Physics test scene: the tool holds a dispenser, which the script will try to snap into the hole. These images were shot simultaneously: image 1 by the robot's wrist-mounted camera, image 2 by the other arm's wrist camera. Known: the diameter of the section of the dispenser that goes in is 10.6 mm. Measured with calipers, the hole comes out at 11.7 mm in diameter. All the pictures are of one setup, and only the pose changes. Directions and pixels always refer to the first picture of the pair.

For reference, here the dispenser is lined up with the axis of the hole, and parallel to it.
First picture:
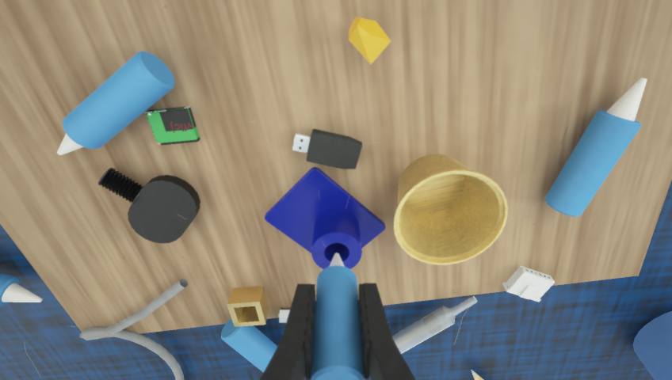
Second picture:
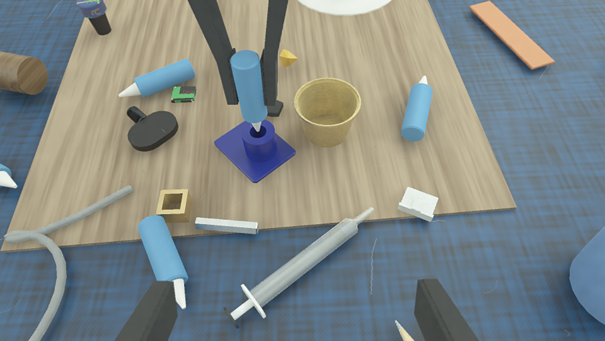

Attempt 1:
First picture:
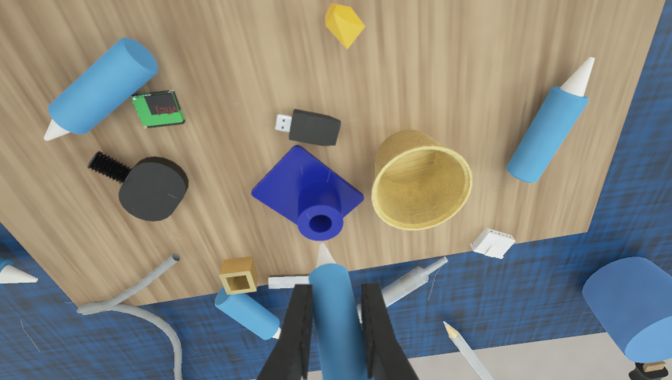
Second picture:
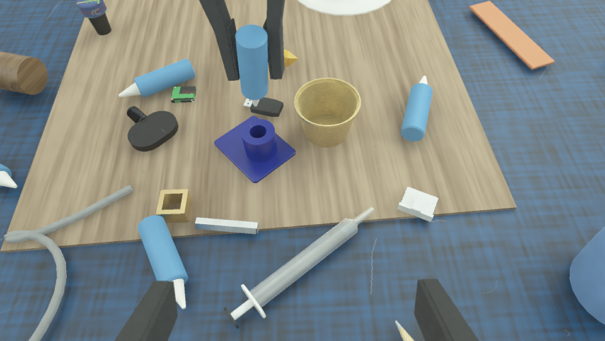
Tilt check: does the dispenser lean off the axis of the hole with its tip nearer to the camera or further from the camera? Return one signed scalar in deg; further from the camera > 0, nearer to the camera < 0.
-8
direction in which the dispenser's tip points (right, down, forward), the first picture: [-0.19, -0.66, 0.73]

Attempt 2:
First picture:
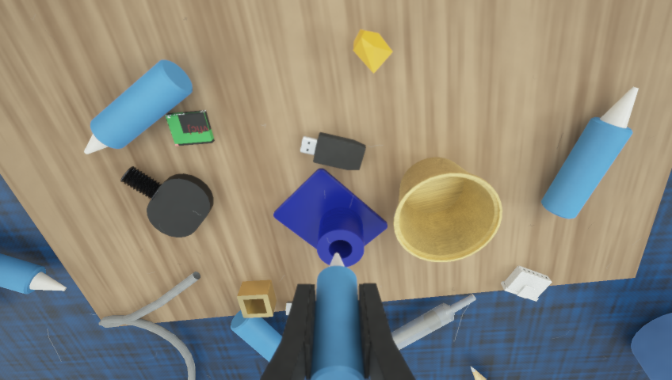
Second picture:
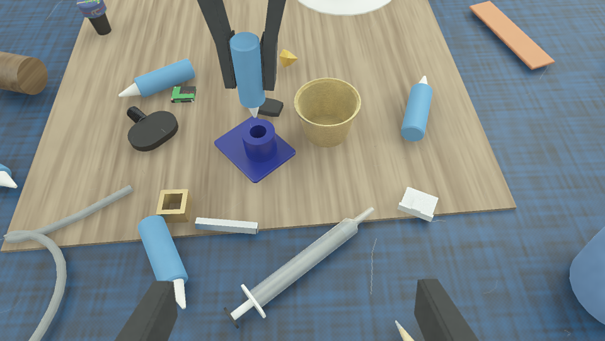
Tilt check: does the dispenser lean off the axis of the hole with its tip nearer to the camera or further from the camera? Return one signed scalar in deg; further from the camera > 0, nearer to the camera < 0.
0
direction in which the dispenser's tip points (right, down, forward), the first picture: [-0.01, -0.49, 0.87]

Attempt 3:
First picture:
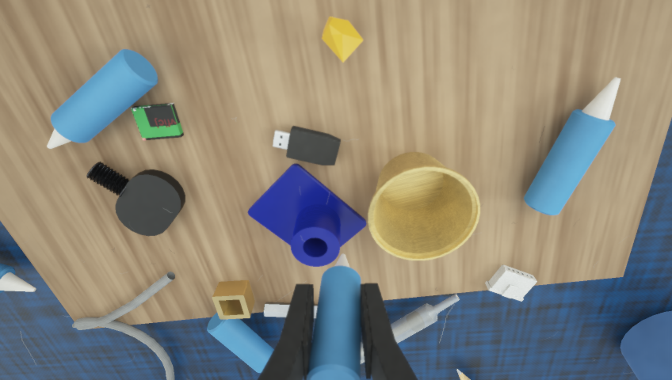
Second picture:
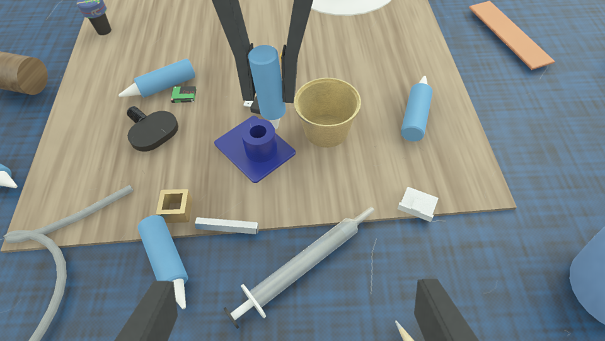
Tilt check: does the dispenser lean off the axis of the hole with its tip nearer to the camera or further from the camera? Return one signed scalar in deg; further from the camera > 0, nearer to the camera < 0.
0
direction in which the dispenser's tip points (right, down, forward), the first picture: [0.06, -0.48, 0.88]

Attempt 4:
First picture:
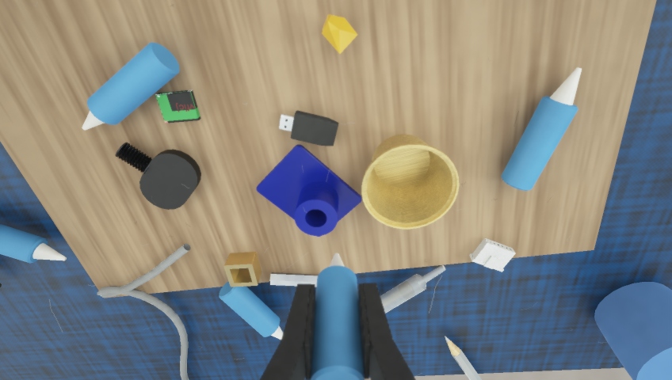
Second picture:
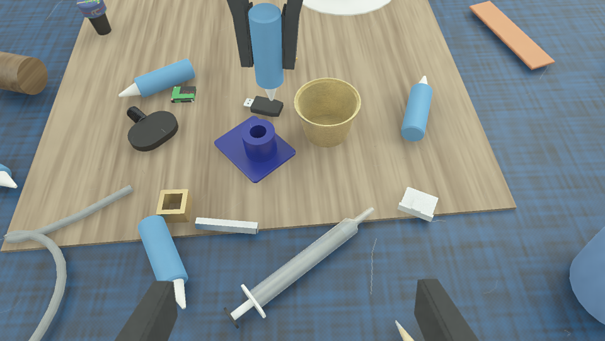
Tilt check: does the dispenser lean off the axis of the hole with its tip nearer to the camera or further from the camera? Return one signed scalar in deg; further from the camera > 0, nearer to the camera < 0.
0
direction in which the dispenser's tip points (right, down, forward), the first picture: [-0.01, -0.49, 0.87]

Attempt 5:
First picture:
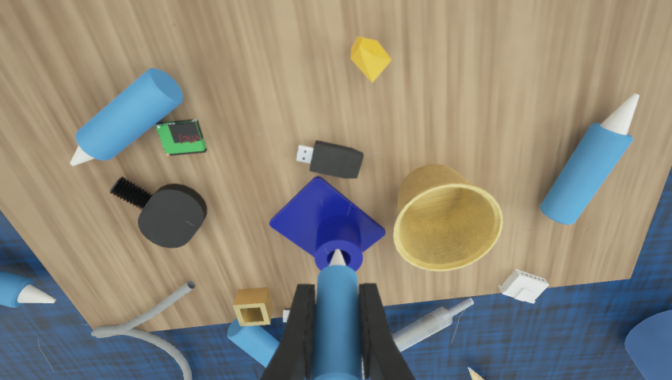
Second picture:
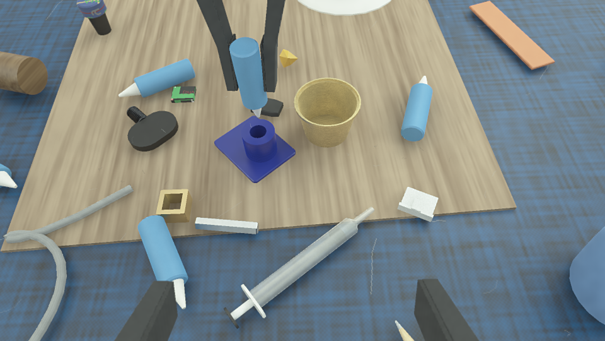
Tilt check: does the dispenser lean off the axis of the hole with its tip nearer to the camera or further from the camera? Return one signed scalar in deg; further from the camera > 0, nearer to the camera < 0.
-3
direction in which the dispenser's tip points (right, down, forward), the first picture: [0.00, -0.56, 0.83]
